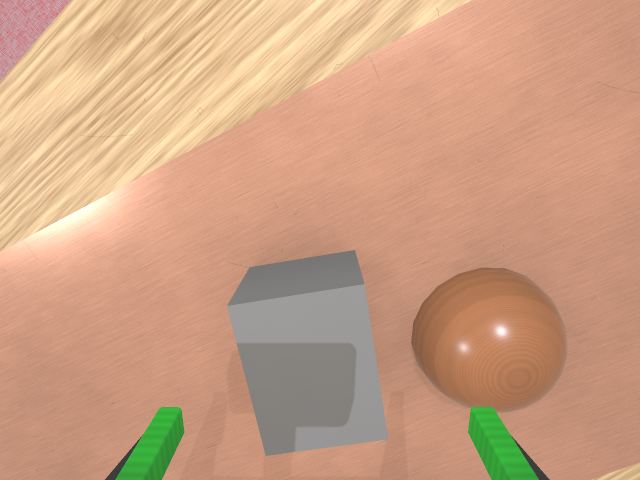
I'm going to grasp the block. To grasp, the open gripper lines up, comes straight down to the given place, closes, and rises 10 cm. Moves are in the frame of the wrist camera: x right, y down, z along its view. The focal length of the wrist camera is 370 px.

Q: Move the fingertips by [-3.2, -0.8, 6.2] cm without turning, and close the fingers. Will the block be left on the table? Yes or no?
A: Yes
